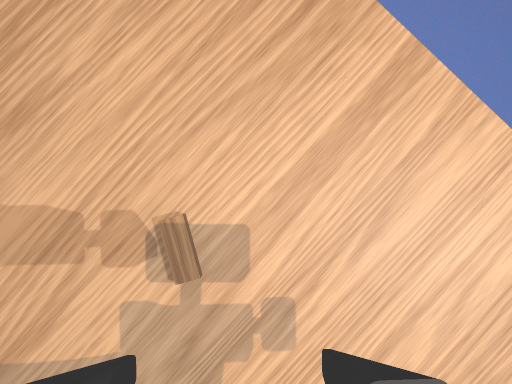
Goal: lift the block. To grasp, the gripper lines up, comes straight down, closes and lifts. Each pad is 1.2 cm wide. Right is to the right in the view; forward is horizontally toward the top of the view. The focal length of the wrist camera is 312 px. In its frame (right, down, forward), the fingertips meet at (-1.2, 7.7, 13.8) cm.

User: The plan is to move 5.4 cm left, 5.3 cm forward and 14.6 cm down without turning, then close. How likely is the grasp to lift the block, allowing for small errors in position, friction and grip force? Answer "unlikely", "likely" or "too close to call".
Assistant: unlikely

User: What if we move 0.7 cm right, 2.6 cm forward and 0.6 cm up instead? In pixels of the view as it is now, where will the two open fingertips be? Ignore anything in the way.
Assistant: (147, 313) and (341, 308)

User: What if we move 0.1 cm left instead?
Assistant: (133, 367) and (319, 362)

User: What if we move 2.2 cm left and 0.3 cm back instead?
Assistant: (84, 374) and (271, 369)
